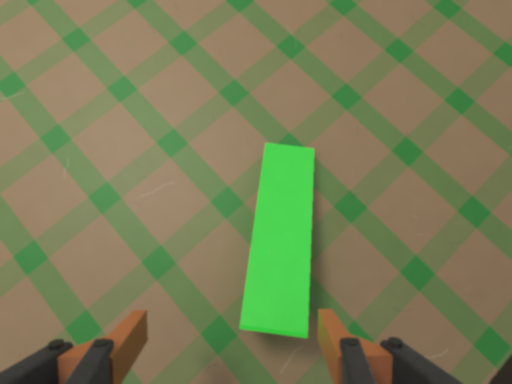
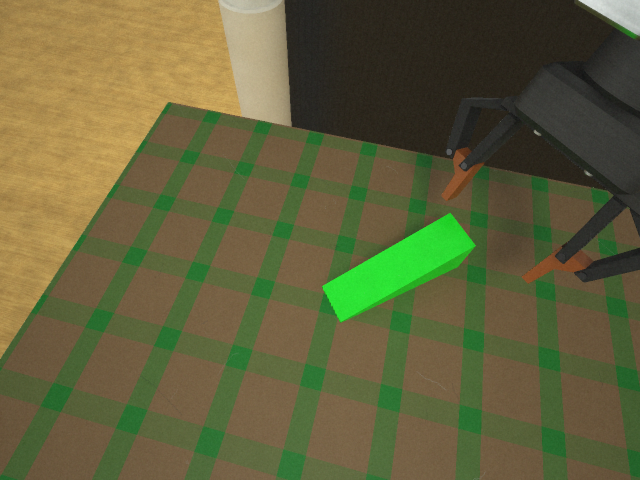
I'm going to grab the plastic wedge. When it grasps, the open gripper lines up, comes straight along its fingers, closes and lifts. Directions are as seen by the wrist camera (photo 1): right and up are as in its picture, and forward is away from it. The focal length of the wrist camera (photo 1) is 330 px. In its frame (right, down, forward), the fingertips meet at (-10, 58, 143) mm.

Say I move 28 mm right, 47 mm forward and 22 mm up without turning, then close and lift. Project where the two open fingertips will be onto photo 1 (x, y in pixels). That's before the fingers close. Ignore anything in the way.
(222, 253) and (351, 253)

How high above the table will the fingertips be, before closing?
27 mm

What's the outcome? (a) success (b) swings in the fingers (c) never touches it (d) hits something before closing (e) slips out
a

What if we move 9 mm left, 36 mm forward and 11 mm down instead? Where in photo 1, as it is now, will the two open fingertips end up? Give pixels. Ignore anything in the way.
(152, 318) and (288, 317)

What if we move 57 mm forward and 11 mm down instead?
(178, 306) and (300, 305)

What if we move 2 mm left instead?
(142, 325) and (313, 324)

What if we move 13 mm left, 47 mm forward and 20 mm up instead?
(152, 258) and (280, 258)
